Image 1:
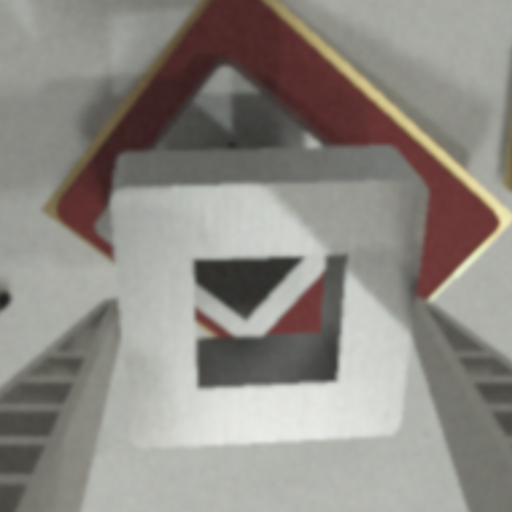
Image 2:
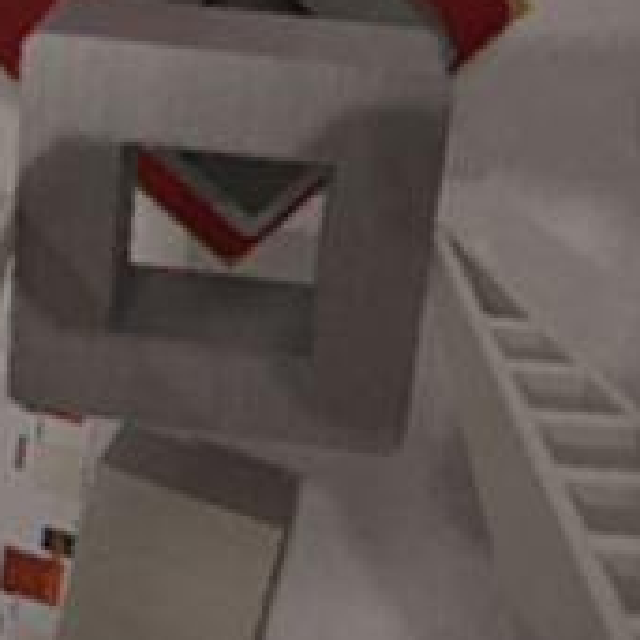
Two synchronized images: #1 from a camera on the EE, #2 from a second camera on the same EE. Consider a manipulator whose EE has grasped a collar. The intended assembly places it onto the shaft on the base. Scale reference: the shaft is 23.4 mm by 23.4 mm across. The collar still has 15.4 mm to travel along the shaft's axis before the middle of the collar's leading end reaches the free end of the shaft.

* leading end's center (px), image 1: (257, 277)
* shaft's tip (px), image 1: (240, 262)
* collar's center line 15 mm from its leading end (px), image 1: (265, 308)
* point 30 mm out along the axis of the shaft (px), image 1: (241, 312)
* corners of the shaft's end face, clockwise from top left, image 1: (234, 198), (306, 256), (245, 321), (174, 267)
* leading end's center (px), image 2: (229, 188)
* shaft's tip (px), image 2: (252, 136)
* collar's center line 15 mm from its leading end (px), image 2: (222, 229)
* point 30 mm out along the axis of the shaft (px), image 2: (256, 224)
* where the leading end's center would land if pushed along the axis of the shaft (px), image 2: (229, 145)
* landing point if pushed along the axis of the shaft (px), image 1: (255, 253)
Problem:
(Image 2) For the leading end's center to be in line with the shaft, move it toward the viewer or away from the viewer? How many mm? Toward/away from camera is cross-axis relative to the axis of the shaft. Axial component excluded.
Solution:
1.8 mm toward
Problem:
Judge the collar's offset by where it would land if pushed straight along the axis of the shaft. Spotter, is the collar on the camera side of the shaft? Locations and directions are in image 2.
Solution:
No
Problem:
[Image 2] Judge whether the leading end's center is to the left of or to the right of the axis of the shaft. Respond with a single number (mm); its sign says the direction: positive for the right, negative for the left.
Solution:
-4.1
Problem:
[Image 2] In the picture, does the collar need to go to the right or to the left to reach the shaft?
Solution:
It needs to go to the right.
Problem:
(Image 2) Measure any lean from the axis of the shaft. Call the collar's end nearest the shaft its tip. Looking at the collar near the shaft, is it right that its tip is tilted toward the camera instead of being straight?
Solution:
No
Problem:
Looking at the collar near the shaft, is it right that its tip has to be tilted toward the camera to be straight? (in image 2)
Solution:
Yes
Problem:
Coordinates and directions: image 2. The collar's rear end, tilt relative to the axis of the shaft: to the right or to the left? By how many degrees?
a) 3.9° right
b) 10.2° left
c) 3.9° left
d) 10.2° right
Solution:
c
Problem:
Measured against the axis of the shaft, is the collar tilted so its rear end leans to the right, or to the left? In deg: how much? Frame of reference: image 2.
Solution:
3.9° left
